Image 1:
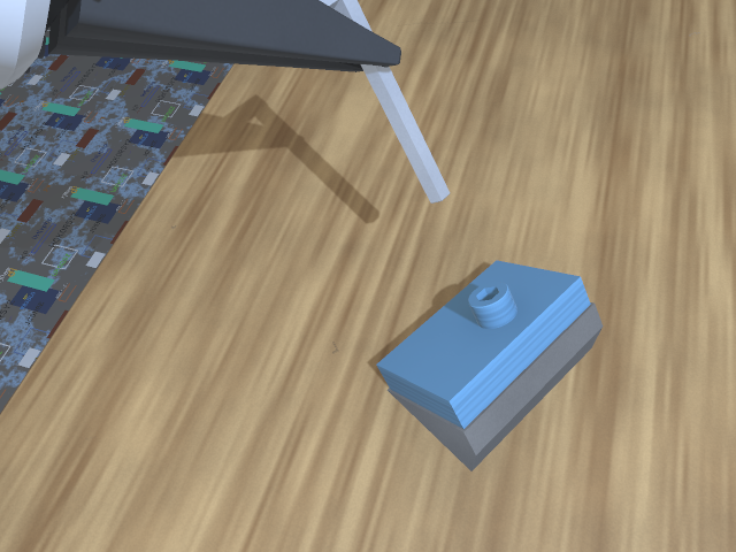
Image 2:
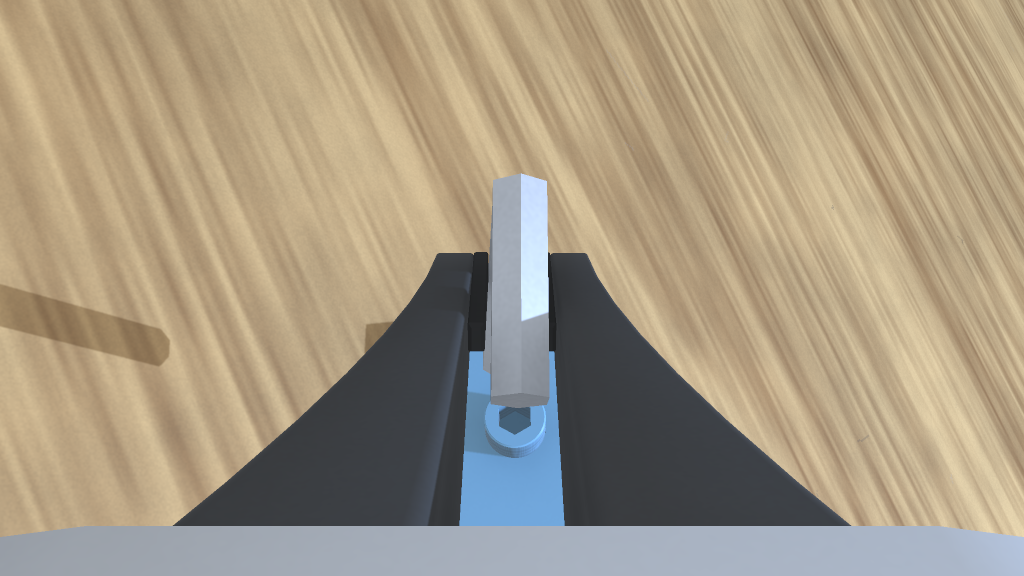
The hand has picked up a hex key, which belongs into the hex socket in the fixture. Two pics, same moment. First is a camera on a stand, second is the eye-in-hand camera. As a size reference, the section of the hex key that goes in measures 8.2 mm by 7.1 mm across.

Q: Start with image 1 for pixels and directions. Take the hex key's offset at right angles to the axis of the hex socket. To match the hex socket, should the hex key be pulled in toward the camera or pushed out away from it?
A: Pulled in

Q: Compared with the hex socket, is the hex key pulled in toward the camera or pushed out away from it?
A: Pushed out

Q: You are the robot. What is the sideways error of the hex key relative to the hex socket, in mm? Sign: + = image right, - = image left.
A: -1 mm

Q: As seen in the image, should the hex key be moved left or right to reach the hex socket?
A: Right

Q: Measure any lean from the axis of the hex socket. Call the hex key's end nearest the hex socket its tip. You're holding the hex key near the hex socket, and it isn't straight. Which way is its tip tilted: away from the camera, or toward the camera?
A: away

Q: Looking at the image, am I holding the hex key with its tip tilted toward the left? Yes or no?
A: No

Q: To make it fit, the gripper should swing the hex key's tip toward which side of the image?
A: Left
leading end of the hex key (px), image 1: (439, 196)
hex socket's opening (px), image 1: (487, 293)
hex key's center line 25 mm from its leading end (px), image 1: (407, 132)
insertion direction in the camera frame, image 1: [0.43, 0.80, 0.41]
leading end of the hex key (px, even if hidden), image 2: (500, 360)
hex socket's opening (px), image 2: (514, 416)
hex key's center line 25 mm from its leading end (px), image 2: (505, 323)
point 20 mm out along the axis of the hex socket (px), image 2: (513, 391)
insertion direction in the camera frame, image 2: [0.02, 0.41, 0.91]
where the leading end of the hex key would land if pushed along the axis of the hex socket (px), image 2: (505, 417)
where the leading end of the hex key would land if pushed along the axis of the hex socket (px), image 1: (483, 293)

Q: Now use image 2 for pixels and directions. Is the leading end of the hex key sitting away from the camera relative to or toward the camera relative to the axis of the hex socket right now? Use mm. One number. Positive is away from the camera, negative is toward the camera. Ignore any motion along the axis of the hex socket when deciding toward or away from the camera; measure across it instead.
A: 0
